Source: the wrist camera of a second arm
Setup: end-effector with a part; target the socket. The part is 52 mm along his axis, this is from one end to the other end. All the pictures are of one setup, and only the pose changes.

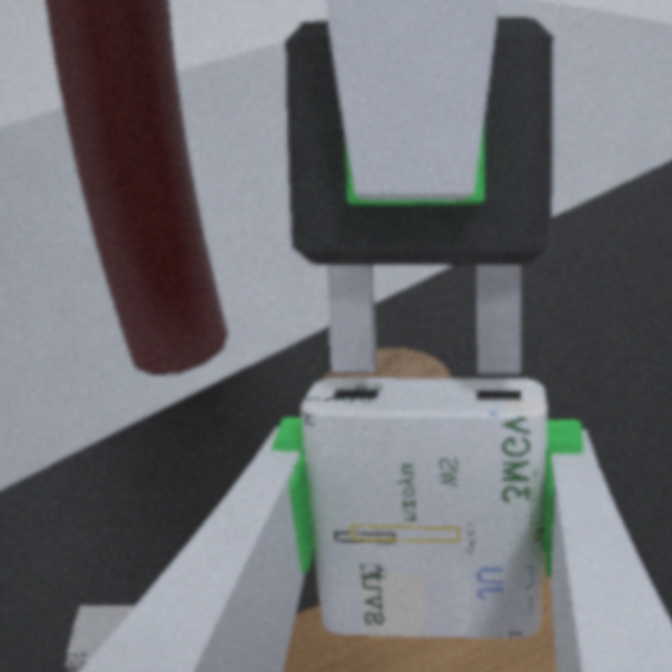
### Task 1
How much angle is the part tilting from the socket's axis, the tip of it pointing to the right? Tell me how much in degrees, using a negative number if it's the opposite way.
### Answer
0
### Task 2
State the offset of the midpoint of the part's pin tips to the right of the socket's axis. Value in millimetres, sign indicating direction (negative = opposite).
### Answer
0
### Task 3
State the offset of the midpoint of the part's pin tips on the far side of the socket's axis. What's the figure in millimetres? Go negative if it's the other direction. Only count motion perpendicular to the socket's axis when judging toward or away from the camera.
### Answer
0
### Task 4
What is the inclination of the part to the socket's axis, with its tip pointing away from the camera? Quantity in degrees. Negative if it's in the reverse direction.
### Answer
0
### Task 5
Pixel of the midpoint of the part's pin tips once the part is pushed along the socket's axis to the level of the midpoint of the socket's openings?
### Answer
(427, 394)
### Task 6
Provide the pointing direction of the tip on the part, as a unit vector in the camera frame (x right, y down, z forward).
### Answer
[0.00, 0.97, 0.24]

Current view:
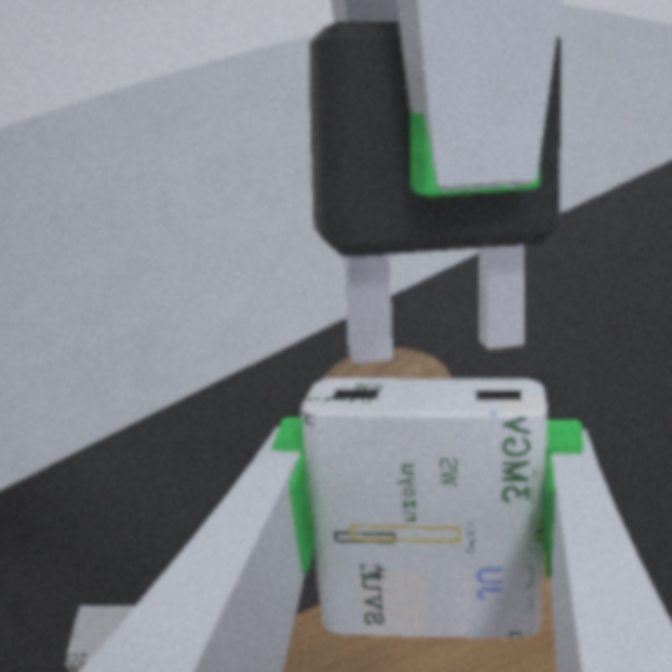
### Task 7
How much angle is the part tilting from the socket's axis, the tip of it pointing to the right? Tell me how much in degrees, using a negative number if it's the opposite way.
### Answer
0
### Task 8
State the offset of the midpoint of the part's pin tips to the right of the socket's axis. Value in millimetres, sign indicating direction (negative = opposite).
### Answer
2
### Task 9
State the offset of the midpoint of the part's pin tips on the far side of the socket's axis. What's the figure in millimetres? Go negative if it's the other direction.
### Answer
9
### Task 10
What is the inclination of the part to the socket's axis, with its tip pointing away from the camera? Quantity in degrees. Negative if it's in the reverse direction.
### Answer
0
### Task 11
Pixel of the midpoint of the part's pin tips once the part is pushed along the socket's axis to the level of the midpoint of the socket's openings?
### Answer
(437, 375)
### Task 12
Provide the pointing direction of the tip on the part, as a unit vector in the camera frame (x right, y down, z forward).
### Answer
[0.00, 0.97, 0.24]

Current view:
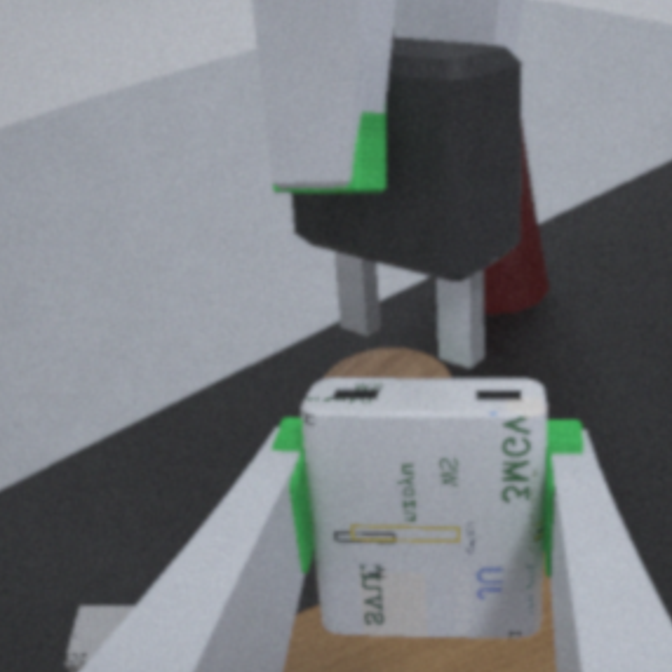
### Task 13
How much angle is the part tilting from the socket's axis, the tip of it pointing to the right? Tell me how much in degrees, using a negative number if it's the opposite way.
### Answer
1
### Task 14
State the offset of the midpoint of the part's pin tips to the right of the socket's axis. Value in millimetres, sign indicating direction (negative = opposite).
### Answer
-3
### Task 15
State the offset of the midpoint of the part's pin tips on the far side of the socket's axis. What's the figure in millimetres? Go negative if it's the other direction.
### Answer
21
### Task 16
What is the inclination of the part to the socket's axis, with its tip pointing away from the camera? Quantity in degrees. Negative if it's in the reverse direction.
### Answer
10
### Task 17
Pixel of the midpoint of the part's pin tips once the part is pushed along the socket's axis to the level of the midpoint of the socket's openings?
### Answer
(409, 353)
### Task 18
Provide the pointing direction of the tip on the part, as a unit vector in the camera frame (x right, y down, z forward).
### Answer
[0.00, 0.91, 0.41]

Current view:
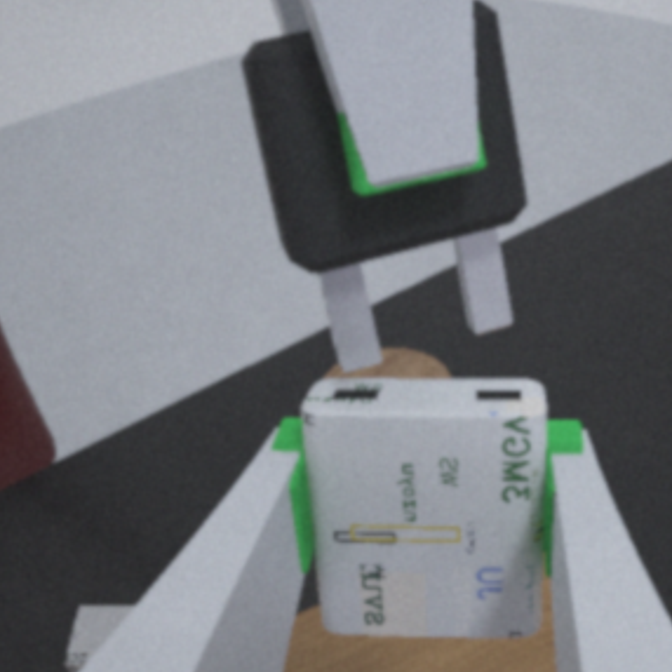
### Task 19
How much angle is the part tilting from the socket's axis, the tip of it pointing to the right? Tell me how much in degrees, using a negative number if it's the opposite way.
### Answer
10
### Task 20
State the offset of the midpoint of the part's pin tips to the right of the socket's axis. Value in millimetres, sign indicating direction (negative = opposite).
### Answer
0
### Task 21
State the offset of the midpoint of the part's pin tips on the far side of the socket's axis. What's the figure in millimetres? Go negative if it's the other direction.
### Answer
8
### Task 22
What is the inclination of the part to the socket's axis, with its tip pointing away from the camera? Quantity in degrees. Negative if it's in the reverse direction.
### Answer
4
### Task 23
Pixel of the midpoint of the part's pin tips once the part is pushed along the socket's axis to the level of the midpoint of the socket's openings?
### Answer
(427, 377)
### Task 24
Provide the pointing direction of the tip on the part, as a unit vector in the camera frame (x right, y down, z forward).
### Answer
[0.16, 0.93, 0.32]

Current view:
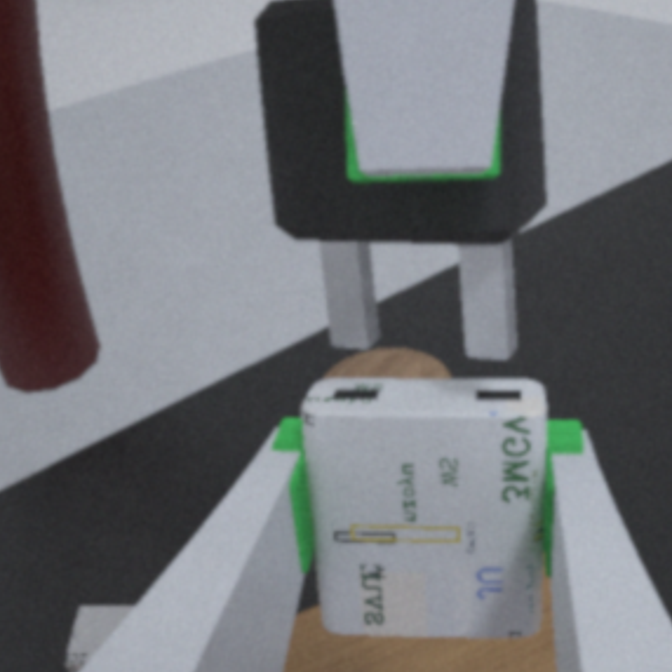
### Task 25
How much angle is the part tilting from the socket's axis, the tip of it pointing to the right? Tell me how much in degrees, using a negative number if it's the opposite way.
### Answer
4
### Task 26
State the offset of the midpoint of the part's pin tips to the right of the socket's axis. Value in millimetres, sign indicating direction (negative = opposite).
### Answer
-1
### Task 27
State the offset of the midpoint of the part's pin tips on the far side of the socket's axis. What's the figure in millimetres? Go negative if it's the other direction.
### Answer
-3
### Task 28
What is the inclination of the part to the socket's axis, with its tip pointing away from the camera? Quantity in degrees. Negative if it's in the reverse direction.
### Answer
3
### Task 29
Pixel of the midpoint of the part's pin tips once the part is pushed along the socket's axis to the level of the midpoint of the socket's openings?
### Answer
(423, 401)
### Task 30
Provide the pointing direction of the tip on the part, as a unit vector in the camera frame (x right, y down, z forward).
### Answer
[0.06, 0.96, 0.29]

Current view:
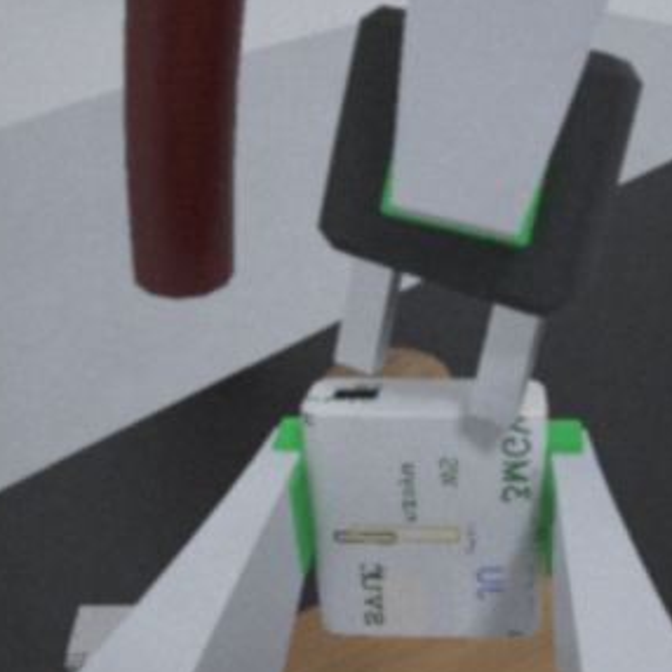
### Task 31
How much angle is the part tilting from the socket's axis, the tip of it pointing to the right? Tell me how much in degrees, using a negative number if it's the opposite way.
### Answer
-13
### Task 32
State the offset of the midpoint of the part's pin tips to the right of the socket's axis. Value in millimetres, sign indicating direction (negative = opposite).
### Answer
0
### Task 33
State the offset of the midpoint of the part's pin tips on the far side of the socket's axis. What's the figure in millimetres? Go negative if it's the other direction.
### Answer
-7
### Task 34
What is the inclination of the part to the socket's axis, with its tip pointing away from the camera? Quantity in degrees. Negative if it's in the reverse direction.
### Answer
2
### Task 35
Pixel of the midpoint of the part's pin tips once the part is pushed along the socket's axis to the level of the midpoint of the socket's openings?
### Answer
(424, 412)
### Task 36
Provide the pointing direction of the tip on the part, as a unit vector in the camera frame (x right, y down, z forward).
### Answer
[-0.23, 0.94, 0.25]

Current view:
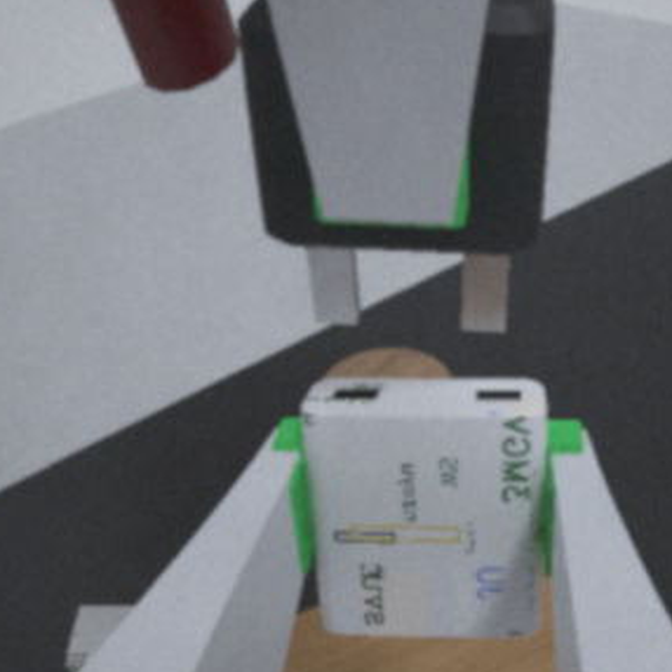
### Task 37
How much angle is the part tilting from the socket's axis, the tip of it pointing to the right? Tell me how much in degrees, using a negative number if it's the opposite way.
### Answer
1
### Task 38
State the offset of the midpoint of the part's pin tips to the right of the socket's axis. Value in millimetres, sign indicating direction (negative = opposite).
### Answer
-2
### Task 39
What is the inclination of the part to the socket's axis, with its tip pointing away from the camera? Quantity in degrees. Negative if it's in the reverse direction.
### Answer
24
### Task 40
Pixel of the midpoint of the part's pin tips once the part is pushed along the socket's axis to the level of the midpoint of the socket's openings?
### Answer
(413, 394)
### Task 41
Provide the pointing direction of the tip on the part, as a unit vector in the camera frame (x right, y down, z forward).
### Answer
[-0.03, 0.79, 0.61]

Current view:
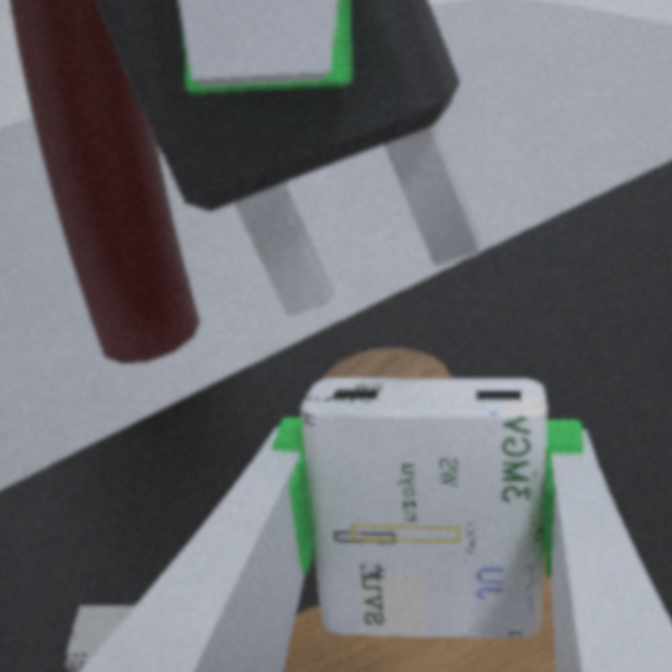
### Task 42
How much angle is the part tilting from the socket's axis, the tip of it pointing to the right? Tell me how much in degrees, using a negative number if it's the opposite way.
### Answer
21
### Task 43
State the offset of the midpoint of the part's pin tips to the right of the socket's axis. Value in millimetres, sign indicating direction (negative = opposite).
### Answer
-6
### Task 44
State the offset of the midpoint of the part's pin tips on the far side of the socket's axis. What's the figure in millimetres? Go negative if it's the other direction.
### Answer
-12
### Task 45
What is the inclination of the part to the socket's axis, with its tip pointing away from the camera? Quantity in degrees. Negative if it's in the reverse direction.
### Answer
4
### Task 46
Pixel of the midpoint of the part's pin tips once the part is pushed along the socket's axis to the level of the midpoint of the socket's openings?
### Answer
(389, 427)
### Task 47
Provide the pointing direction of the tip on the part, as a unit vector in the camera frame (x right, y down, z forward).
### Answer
[0.35, 0.88, 0.33]
